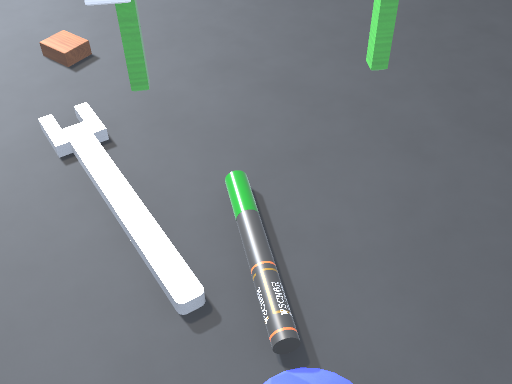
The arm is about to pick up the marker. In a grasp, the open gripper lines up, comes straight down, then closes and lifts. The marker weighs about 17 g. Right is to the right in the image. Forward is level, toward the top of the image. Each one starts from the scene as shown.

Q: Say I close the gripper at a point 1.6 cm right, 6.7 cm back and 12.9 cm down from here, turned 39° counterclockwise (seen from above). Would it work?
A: No

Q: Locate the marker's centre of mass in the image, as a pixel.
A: (257, 250)

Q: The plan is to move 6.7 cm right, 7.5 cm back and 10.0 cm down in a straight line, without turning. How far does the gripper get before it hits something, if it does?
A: All the way
